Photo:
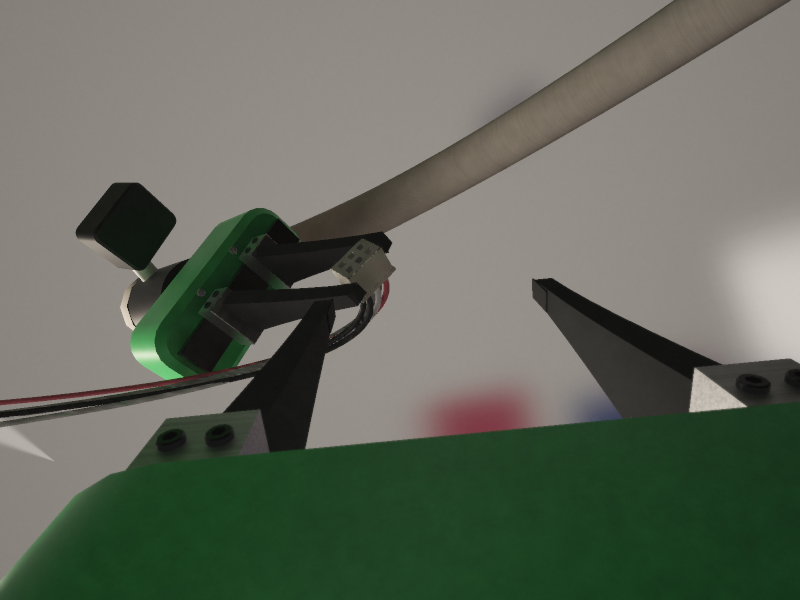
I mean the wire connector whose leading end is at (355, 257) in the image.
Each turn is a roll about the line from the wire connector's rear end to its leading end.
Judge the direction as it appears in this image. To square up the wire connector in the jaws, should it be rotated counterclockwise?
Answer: yes

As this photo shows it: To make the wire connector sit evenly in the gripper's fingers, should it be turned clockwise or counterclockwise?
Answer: counterclockwise

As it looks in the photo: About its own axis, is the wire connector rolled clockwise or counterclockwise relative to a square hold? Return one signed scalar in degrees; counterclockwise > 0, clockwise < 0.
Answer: -21

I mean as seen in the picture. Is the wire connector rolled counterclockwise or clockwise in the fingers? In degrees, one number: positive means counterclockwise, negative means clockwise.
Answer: -21
